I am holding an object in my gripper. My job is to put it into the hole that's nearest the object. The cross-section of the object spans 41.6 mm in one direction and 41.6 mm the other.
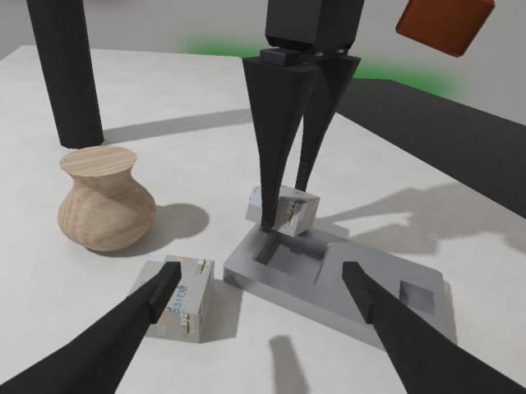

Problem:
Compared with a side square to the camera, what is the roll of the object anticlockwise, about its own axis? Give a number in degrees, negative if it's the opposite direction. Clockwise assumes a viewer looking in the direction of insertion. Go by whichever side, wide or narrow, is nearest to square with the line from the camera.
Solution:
-21

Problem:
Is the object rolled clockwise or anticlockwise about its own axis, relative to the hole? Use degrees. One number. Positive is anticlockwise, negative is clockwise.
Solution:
-8

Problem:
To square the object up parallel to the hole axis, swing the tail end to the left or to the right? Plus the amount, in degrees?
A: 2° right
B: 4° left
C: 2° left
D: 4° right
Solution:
B

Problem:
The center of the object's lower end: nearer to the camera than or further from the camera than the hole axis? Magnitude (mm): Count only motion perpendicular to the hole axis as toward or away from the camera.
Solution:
further, 21.3 mm

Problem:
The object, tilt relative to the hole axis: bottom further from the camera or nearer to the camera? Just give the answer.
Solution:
nearer

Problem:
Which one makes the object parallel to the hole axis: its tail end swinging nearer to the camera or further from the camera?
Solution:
nearer
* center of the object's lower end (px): (279, 223)
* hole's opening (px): (293, 251)
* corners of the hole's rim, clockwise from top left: (277, 226), (328, 244), (313, 281), (254, 258)
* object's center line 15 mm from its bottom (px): (284, 205)
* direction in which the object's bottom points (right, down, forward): [-0.22, 0.95, 0.23]
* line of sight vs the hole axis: 49°
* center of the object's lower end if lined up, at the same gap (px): (295, 243)
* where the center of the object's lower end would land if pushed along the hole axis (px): (278, 230)
